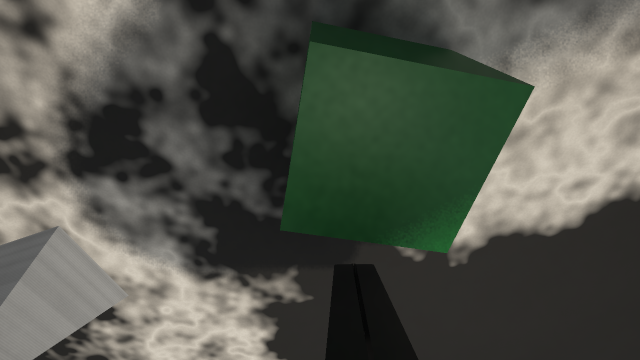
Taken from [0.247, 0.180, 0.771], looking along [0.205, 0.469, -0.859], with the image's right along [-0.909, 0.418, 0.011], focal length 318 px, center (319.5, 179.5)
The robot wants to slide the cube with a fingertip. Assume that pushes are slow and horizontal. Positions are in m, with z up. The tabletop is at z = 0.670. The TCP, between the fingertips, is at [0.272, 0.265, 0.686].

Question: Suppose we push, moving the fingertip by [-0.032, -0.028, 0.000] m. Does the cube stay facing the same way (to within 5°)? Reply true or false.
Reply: false
